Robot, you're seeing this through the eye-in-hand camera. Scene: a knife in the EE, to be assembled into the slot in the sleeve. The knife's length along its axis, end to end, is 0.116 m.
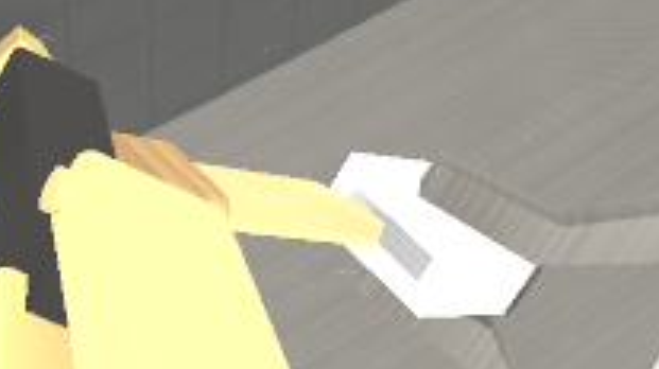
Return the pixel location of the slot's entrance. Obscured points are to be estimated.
(386, 232)
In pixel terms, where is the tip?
(373, 217)
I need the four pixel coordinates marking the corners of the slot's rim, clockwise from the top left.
(356, 184), (434, 258), (417, 282), (341, 208)
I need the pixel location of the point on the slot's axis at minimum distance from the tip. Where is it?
(364, 231)
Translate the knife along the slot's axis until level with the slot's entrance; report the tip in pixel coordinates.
(395, 218)
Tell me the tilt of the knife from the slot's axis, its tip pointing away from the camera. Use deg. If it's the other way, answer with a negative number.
-2
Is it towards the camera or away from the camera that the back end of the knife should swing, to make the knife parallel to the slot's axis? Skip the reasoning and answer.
towards
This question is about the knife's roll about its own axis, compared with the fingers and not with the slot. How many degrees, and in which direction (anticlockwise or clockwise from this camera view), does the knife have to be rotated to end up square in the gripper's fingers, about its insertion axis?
4°, clockwise
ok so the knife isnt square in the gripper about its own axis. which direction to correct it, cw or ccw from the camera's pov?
cw
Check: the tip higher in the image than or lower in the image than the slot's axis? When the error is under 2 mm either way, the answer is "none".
higher
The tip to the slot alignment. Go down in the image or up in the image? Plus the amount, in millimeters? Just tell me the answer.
2.5 mm down
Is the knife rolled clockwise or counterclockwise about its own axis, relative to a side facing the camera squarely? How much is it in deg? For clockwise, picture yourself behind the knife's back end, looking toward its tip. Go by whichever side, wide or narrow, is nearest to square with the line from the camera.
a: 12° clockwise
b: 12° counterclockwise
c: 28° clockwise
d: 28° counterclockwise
c
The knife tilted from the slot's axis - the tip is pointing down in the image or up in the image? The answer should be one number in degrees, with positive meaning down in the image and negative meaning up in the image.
2
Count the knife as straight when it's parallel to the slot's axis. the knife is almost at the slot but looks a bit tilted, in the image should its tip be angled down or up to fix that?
its tip should be angled up.
